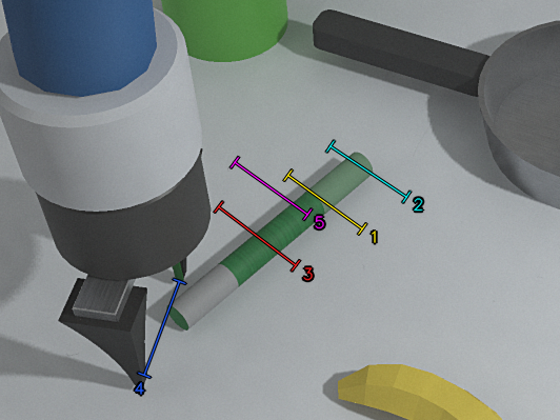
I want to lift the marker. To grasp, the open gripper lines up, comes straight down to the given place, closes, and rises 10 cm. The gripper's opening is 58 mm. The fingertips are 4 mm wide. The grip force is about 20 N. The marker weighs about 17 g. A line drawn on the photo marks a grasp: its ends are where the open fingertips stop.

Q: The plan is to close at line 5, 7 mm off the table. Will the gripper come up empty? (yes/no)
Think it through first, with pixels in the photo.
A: Open fingertips: (234, 162) and (307, 214)
Way in: a finger hits the marker at (305, 206).
Answer: yes
